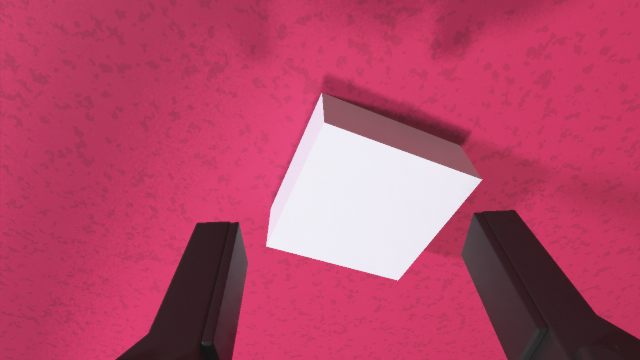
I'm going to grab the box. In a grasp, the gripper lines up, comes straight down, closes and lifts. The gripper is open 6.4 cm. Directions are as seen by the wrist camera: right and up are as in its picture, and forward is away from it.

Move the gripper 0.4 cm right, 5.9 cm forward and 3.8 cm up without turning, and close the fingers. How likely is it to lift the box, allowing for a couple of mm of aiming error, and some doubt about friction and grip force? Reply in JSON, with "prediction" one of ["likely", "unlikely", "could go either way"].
{"prediction": "unlikely"}

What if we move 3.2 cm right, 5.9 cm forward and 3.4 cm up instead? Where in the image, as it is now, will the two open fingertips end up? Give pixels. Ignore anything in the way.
(343, 144) and (485, 138)

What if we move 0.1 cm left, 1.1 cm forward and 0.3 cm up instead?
(248, 229) and (449, 221)

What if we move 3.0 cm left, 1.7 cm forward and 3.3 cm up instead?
(165, 136) and (357, 129)

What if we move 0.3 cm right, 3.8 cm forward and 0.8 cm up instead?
(270, 205) and (433, 198)

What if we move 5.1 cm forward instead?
(269, 222) and (418, 216)

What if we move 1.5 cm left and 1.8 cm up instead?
(191, 181) and (413, 172)

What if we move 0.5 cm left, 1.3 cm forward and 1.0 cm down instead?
(237, 268) and (435, 260)
